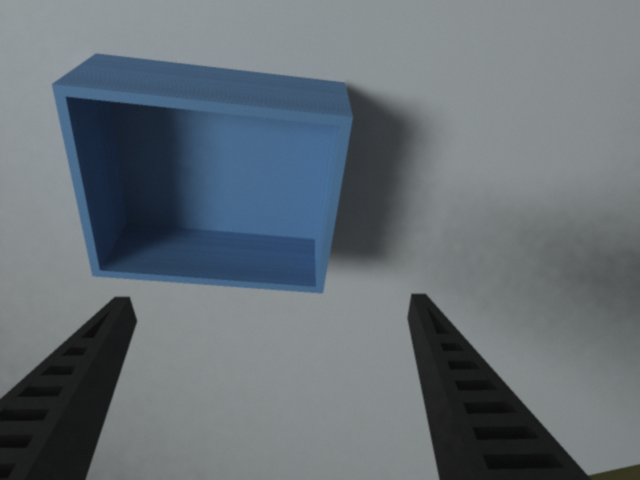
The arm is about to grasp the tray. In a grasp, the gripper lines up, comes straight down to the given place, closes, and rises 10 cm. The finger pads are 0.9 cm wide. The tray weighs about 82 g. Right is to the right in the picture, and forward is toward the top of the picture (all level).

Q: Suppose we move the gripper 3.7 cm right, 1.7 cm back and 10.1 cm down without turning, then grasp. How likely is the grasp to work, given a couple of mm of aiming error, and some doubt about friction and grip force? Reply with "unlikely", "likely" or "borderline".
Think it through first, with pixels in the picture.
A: Open fingertips: (284, 184) and (443, 183)
Their height above the table: 1.8 cm
Way in: clear.
The fingers overlap it by 2.5 cm from their tips.
Width at the pads: 0.4 cm
Once gripped, the pads press on it head-on.
Weight: about 82 g
Center of mass: (218, 175), 5.3 cm horizontally from the middle of where it's gripped
The pads can hold that.
Answer: likely

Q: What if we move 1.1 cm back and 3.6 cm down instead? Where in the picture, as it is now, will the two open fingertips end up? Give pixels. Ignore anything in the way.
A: (171, 259) and (386, 258)

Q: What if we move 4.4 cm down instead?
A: (171, 221) and (386, 219)

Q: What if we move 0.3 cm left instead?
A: (124, 309) and (399, 306)

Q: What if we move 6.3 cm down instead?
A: (183, 193) and (379, 192)

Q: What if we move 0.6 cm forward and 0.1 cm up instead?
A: (126, 295) and (412, 292)
